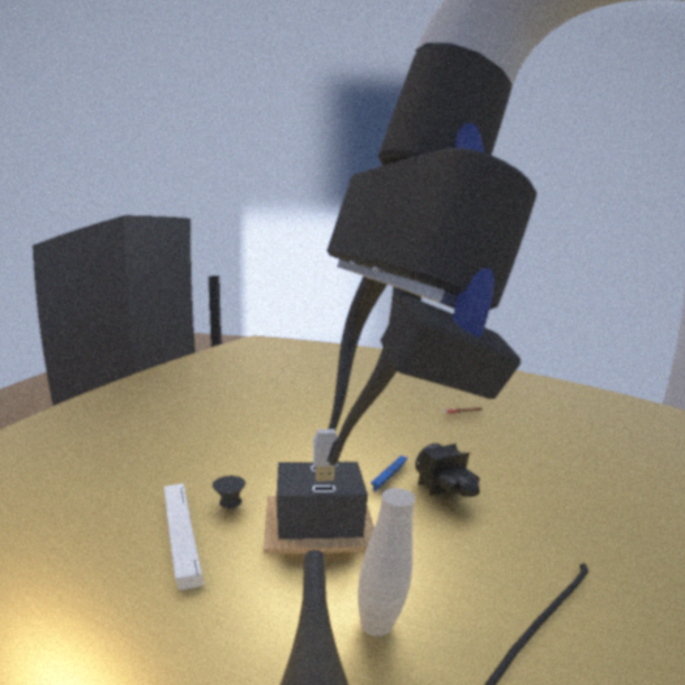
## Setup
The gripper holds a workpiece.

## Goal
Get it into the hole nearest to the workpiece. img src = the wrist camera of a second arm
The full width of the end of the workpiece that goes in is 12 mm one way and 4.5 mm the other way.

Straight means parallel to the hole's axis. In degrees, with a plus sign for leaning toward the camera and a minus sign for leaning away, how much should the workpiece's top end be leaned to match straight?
-5°
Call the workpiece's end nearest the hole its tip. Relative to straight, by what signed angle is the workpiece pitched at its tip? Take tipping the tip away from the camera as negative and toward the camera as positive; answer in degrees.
-5°
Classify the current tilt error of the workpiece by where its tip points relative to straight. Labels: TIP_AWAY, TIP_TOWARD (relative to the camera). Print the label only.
TIP_AWAY
